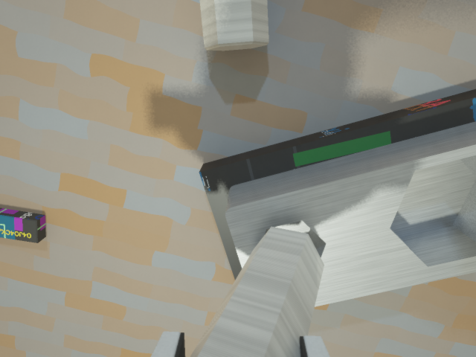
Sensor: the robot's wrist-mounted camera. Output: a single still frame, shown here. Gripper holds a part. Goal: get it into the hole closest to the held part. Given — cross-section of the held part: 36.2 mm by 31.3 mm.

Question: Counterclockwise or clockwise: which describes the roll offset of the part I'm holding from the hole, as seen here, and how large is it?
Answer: Clockwise, 17°.
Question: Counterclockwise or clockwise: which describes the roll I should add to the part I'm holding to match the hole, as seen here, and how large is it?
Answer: Counterclockwise, 17°.
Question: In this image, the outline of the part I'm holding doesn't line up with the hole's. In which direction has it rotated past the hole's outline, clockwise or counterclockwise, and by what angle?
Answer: Clockwise, 17°.
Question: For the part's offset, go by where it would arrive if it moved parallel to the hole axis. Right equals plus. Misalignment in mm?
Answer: -1.9 mm
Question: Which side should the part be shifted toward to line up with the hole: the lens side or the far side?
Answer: the far side
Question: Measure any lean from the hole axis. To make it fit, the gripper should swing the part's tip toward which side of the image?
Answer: Left
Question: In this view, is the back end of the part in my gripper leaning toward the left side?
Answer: Yes
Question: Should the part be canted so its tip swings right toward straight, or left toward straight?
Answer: Left
